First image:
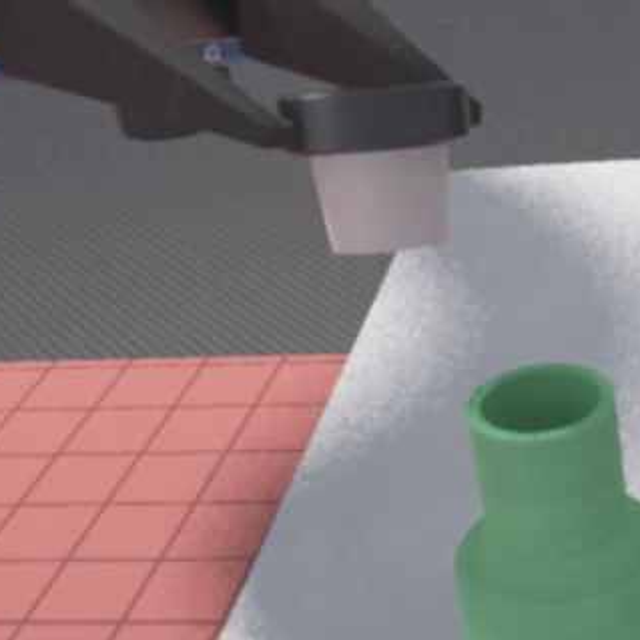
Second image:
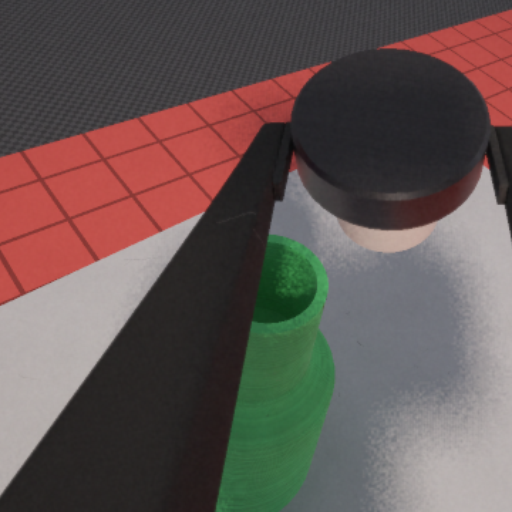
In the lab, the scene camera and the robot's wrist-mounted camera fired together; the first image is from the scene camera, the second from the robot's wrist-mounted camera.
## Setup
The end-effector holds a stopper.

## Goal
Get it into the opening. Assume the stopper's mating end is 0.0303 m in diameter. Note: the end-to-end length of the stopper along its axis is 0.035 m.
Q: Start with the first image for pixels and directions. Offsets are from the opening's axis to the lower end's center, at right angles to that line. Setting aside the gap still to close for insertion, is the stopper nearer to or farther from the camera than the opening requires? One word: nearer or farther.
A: nearer
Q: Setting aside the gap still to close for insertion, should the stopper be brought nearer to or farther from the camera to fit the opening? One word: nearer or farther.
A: farther
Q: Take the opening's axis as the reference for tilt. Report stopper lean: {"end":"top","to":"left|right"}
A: {"end":"top","to":"right"}
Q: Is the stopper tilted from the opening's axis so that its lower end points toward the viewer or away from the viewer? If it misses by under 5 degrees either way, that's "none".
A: toward
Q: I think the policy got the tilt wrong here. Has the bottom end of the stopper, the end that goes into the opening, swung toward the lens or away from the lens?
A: toward
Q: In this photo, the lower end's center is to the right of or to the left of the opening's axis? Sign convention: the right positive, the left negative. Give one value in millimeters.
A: -29
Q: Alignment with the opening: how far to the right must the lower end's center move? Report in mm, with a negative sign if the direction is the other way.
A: 29
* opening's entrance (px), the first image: (540, 400)
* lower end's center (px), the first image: (391, 245)
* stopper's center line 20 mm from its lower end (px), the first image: (379, 157)
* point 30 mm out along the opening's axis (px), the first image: (524, 294)
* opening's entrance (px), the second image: (266, 280)
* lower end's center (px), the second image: (387, 206)
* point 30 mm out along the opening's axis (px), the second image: (278, 210)
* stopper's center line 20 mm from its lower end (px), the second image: (389, 158)
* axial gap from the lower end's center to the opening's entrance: 49 mm
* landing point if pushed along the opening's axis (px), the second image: (351, 323)
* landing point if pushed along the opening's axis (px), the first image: (426, 425)
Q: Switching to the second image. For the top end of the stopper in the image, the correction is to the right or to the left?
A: right
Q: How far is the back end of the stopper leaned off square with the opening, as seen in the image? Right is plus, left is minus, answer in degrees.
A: -10°
